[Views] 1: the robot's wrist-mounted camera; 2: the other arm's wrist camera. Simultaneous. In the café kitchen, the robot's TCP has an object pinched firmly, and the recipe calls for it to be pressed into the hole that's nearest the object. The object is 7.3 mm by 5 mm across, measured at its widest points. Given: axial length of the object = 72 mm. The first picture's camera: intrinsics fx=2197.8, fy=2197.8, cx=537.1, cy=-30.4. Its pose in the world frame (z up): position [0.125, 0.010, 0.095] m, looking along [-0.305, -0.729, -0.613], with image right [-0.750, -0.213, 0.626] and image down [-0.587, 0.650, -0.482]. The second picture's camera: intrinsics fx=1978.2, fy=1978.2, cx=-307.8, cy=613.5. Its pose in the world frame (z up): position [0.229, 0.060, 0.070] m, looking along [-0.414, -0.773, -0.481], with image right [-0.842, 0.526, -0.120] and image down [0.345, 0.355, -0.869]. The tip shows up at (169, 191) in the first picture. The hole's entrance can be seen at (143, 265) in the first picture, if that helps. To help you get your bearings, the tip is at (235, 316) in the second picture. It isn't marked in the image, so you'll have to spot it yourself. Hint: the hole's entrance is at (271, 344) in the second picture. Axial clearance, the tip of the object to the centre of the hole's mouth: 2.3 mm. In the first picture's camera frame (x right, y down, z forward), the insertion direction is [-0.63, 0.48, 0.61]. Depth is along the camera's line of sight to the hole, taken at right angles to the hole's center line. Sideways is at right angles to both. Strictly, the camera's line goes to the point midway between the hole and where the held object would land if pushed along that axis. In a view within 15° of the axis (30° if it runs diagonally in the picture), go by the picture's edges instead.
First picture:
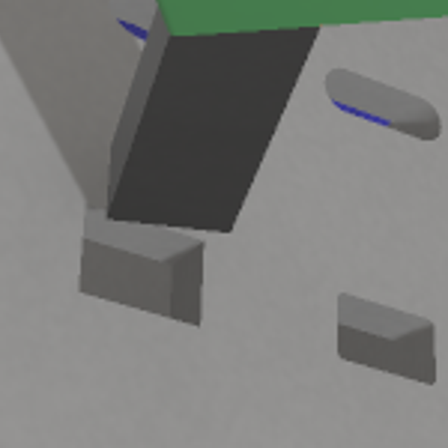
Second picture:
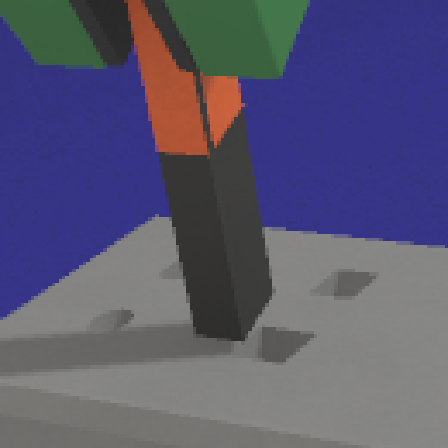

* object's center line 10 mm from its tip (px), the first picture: (204, 102)
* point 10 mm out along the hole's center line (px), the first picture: (235, 193)
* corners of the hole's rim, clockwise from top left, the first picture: (85, 203), (204, 240), (200, 327), (78, 291)
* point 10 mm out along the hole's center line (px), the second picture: (274, 246)
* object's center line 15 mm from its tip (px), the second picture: (211, 192)
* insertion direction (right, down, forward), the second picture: [0.12, 0.87, 0.48]
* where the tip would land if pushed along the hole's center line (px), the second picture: (234, 338)
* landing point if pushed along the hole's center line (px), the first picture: (149, 207)

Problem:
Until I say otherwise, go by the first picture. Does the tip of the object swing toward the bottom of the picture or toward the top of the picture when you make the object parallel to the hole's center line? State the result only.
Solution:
up

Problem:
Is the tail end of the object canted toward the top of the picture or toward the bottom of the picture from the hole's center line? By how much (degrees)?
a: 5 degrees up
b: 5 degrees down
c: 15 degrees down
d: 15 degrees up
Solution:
d

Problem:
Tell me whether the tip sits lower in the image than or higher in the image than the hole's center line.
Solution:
higher

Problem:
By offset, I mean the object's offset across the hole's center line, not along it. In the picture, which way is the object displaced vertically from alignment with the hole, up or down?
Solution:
Up

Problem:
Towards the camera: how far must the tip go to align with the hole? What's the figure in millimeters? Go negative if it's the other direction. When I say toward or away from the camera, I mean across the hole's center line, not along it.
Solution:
3.1

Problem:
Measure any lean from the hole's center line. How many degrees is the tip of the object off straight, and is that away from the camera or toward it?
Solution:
14°, away from the camera

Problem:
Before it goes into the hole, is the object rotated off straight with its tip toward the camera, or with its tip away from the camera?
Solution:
It's rotated with its tip away from the camera.

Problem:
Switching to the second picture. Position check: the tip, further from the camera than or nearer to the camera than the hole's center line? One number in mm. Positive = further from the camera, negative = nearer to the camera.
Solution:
1.8

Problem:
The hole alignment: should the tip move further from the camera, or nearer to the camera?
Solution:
nearer
